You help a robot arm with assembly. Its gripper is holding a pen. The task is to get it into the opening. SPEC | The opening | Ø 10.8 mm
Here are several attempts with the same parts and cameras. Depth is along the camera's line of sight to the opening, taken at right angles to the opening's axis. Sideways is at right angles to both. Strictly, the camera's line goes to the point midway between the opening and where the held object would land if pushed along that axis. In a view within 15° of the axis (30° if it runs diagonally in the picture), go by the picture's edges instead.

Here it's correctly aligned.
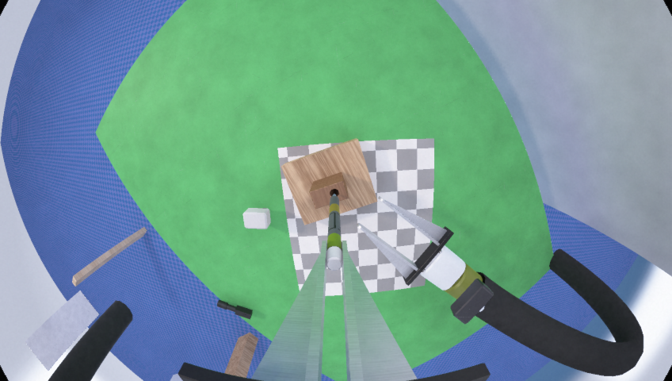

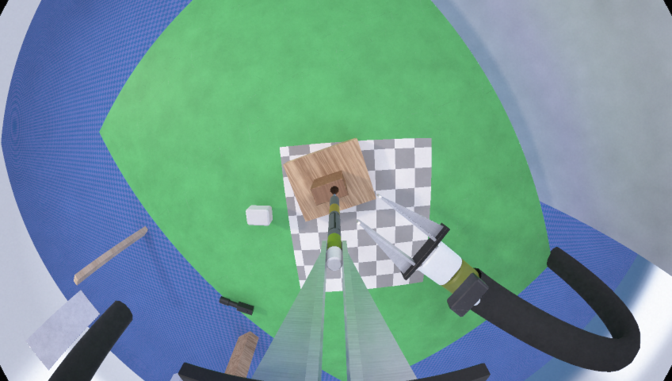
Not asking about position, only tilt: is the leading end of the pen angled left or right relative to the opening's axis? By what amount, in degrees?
0 deg

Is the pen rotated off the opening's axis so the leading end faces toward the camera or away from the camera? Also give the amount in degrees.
0 deg

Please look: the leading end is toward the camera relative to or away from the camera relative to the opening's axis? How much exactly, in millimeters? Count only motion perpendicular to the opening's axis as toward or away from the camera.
away, 0.3 mm
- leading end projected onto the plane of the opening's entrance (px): (334, 190)

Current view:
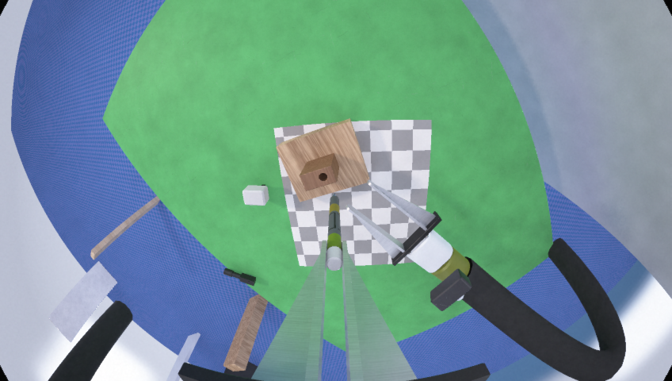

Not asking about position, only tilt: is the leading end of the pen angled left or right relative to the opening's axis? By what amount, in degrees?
left, 2 deg

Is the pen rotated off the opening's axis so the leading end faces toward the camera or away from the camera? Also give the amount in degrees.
away, 10 deg

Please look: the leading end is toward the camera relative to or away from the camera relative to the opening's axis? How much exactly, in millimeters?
away, 9.5 mm
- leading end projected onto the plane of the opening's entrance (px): (335, 187)

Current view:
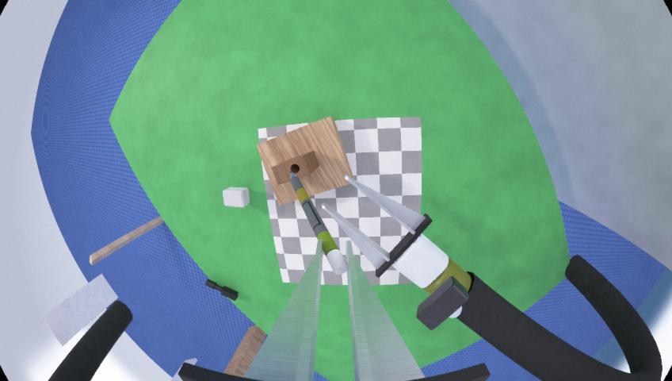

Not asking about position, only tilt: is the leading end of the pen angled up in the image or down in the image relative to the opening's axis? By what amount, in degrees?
up, 26 deg

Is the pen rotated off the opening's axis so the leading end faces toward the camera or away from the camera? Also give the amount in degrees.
away, 19 deg

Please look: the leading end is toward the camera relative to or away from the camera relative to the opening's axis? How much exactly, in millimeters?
away, 2.6 mm
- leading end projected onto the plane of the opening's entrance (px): (293, 169)

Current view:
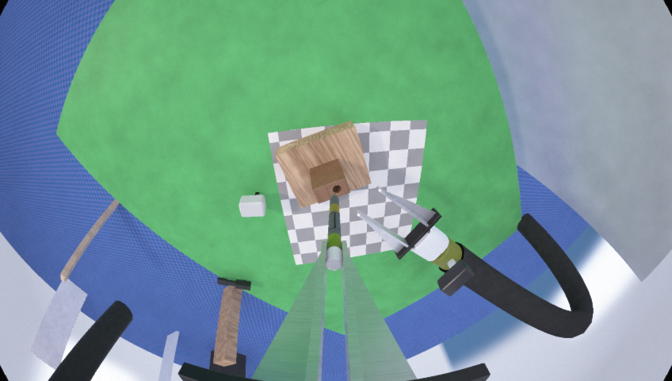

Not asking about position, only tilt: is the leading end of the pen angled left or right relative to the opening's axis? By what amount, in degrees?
right, 4 deg

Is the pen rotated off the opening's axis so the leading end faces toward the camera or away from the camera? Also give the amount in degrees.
away, 19 deg
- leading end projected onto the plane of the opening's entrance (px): (333, 189)

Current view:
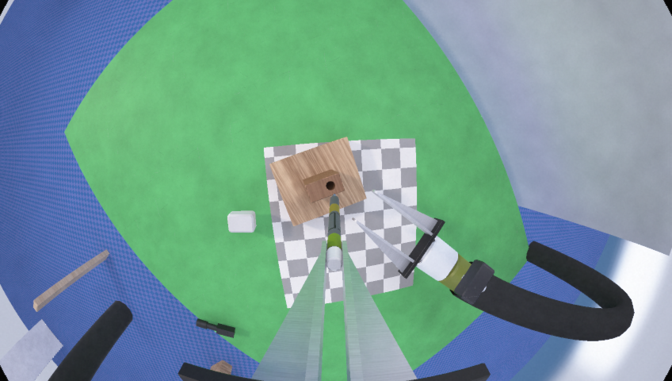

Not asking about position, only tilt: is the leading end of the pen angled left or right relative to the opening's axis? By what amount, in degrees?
right, 10 deg

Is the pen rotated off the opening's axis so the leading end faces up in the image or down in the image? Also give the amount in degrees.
up, 6 deg

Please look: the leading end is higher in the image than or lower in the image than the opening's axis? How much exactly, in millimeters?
lower, 9.7 mm
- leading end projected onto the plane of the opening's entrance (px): (334, 193)

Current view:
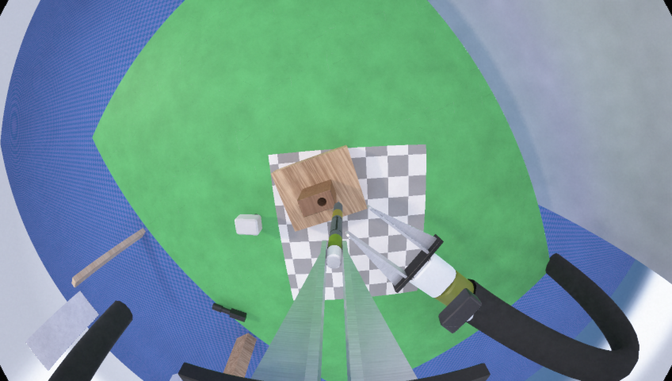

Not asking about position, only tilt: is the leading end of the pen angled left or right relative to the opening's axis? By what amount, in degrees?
right, 2 deg

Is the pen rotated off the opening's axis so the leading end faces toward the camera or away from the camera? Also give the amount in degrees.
away, 4 deg

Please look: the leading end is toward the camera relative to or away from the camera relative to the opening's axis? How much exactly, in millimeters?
toward, 1.8 mm
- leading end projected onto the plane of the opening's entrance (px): (338, 201)

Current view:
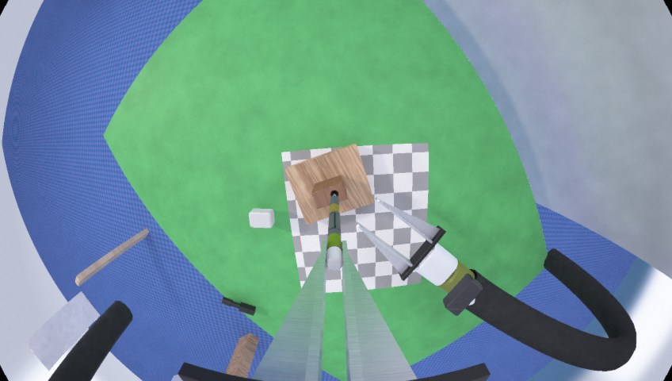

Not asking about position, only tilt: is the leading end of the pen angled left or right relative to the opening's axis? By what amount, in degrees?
0 deg

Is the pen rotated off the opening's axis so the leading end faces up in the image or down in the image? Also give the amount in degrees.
up, 1 deg

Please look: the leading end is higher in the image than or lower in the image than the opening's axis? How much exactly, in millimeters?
higher, 8.0 mm
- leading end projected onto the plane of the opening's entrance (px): (334, 188)
